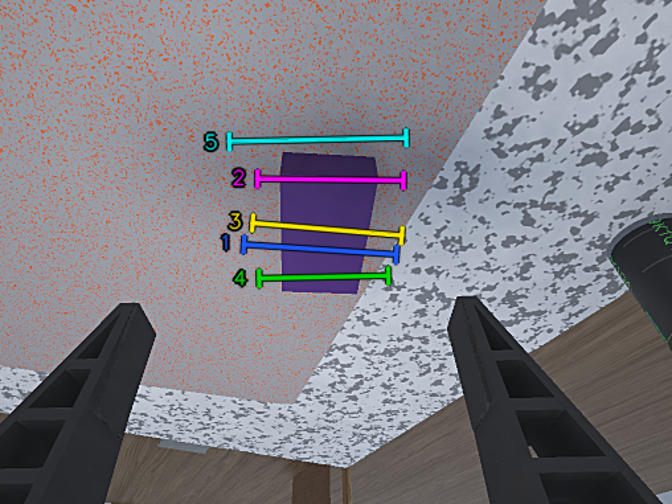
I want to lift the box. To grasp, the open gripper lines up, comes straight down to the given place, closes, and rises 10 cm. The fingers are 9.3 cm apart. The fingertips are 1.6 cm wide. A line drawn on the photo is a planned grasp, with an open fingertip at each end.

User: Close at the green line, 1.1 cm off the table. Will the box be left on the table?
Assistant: No
